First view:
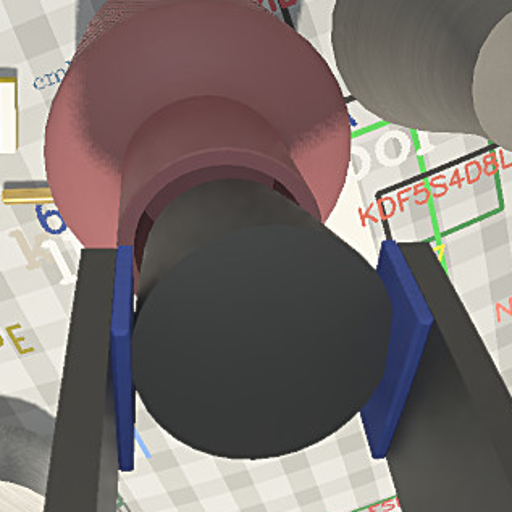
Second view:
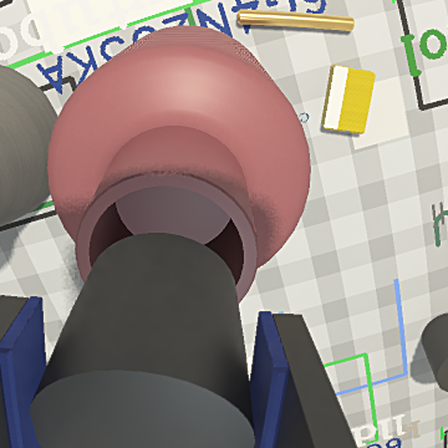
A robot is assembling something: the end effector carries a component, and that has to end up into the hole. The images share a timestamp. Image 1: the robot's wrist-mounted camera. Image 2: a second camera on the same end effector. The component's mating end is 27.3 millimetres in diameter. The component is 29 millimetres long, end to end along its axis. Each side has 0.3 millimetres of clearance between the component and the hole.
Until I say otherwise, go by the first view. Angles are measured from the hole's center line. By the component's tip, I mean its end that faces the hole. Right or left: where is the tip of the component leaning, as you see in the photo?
left
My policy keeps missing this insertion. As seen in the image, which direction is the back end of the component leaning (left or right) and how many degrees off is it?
Right, 3 degrees
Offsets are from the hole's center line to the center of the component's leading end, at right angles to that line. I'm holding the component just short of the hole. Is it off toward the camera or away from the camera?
It's off toward the camera.
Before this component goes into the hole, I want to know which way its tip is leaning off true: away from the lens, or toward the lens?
Away from the lens
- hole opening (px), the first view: (221, 246)
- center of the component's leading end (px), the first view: (228, 260)
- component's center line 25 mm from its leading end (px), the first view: (259, 336)
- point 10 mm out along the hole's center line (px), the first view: (229, 278)
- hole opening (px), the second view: (165, 259)
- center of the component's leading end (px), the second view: (162, 293)
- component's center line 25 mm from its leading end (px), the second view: (143, 416)
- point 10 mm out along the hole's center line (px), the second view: (161, 289)
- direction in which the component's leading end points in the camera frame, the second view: [0.06, -0.52, 0.85]
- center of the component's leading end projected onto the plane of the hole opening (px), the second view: (165, 268)
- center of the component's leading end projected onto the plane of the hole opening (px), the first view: (222, 235)
